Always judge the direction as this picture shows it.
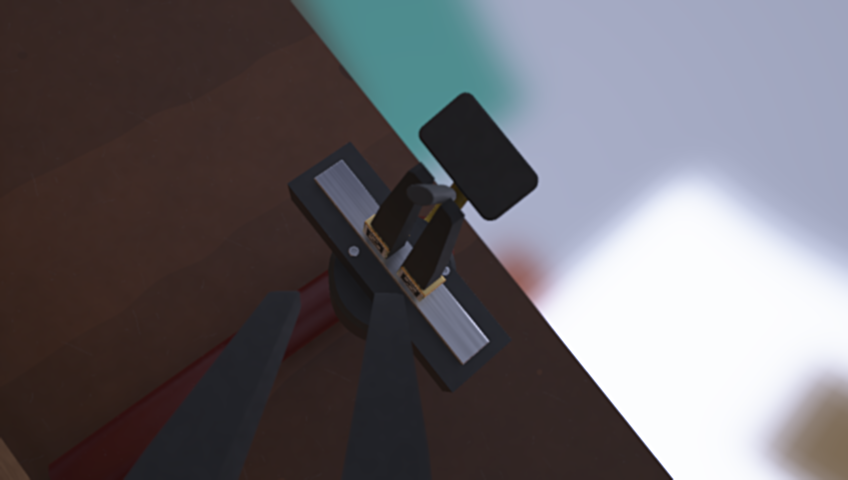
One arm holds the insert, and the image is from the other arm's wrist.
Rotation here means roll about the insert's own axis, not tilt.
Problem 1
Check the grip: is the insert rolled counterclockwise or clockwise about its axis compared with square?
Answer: counterclockwise

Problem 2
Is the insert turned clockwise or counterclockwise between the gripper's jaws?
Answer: counterclockwise
